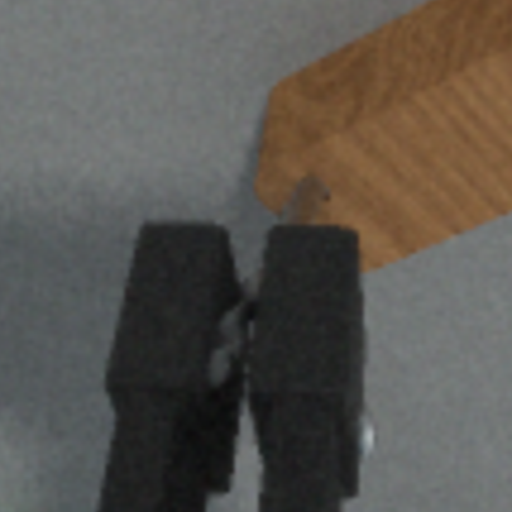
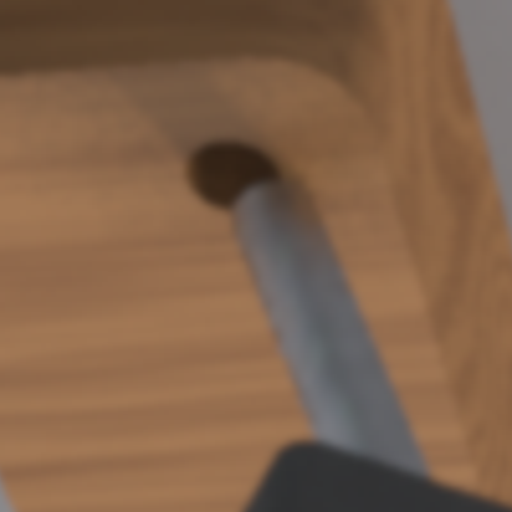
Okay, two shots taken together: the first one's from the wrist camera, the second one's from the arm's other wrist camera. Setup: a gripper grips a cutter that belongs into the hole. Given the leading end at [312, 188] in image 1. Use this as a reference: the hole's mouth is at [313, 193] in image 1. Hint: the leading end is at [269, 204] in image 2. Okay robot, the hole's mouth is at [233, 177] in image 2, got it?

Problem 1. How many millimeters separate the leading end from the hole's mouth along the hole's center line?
1.0 mm

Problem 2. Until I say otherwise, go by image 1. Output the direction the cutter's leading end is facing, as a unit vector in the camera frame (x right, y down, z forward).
[0.10, -0.24, 0.97]

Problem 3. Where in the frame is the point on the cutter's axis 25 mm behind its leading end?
[276, 256]

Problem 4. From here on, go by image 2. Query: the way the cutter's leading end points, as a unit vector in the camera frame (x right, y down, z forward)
[-0.42, -0.68, 0.61]

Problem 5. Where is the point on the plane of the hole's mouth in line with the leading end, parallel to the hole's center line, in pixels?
[272, 192]

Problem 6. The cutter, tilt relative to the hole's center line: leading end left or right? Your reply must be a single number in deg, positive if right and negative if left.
-27

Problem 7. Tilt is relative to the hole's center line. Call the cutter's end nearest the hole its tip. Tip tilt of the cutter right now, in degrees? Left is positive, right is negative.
+27°

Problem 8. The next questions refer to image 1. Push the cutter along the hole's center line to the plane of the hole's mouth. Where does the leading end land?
[313, 183]

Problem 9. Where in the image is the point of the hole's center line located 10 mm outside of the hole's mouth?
[308, 244]

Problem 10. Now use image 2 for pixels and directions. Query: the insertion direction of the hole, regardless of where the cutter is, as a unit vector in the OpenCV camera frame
[0.01, -0.64, 0.77]

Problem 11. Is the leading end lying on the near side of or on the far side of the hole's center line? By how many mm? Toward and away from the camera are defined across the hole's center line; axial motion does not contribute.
0.4 mm to the far side

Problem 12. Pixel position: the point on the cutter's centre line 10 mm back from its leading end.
[326, 343]

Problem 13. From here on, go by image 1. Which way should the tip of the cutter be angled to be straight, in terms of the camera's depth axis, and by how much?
Toward the camera, 25°
